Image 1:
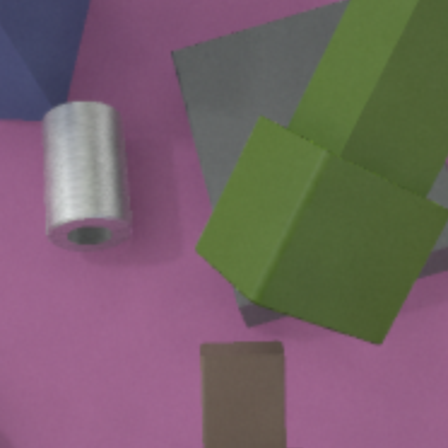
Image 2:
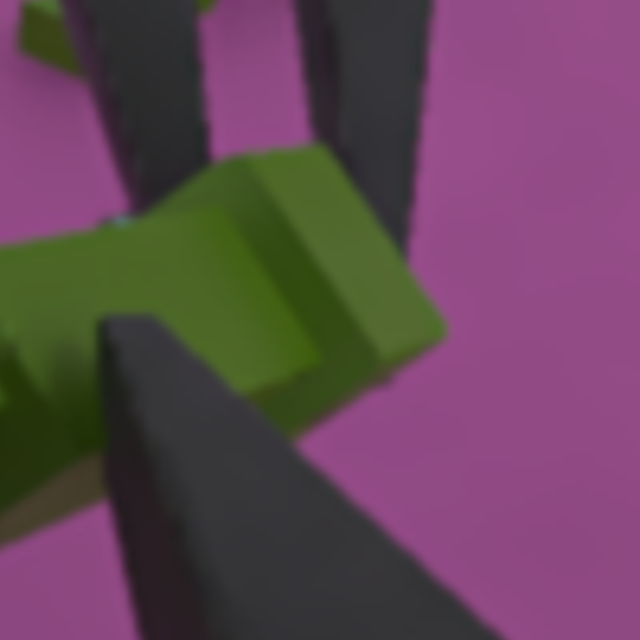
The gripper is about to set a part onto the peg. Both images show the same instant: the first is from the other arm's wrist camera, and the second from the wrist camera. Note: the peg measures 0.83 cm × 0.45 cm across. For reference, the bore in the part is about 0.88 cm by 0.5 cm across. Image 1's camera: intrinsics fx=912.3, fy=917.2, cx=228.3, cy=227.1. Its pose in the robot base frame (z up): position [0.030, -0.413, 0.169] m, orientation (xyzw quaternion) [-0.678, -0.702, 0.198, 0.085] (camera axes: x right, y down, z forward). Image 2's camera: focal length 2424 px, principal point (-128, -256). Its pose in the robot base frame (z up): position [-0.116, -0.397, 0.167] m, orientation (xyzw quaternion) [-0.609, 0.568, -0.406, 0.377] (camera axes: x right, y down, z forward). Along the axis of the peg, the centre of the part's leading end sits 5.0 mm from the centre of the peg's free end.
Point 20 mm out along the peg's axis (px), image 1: (236, 146)
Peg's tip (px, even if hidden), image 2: (331, 300)
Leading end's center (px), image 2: (270, 315)
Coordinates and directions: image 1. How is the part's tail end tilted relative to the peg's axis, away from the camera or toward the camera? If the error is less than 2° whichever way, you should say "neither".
neither
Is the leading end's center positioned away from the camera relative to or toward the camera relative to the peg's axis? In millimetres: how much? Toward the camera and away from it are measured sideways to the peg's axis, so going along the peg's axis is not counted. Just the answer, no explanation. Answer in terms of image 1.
0 mm
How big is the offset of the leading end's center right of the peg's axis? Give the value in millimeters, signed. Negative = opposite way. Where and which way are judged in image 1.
+5
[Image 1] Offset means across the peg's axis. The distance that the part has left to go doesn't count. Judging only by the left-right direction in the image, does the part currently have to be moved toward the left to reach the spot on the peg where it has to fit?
Yes
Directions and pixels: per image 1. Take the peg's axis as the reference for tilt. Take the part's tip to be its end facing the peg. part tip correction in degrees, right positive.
27.7
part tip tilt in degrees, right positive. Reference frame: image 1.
-27.7
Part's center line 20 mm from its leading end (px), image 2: (150, 354)
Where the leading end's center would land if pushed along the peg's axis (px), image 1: (287, 346)
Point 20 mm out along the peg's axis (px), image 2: (408, 318)
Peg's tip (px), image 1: (241, 348)
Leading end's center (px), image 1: (286, 298)
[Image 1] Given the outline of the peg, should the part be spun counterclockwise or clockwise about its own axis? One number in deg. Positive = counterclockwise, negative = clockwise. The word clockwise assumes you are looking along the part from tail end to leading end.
-28.3
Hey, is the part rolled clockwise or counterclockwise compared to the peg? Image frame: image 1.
Counterclockwise
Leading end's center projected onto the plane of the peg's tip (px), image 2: (256, 311)
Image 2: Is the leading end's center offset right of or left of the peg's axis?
Left
